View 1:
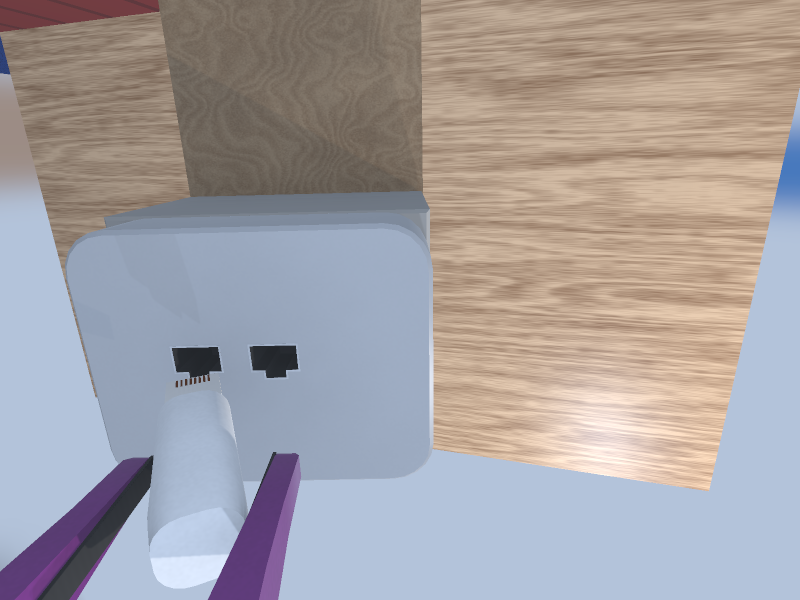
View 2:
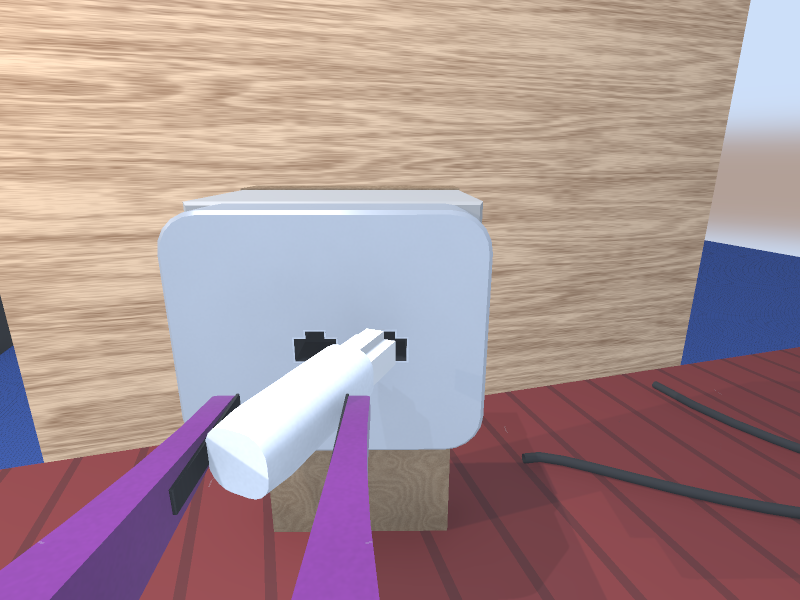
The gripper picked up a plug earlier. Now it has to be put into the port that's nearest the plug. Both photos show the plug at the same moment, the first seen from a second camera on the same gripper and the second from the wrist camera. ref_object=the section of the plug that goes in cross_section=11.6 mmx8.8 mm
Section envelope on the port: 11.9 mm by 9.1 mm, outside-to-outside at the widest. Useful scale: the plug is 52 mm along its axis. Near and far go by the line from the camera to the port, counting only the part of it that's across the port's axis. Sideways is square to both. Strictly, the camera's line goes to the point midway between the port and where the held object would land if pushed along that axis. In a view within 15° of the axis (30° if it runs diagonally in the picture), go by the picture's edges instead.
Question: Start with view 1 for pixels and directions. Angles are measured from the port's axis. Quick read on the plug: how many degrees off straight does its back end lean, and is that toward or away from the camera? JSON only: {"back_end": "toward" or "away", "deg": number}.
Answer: {"back_end": "toward", "deg": 18}
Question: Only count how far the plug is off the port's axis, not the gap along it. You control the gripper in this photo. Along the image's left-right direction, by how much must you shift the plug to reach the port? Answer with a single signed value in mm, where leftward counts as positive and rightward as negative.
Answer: +4.5 mm
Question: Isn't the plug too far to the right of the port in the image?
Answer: Yes
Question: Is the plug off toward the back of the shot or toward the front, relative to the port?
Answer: Toward the back
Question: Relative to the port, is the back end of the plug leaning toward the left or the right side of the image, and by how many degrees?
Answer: Toward the right side, 16 degrees
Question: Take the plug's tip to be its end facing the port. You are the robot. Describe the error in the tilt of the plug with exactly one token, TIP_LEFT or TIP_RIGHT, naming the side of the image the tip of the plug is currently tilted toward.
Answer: TIP_LEFT
